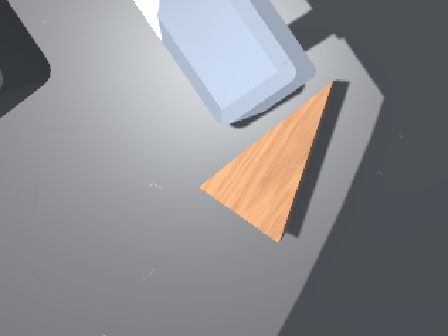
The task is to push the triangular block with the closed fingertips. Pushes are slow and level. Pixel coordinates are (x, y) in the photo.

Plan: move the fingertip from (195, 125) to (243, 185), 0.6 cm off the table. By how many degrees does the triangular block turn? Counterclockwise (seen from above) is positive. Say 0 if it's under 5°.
34
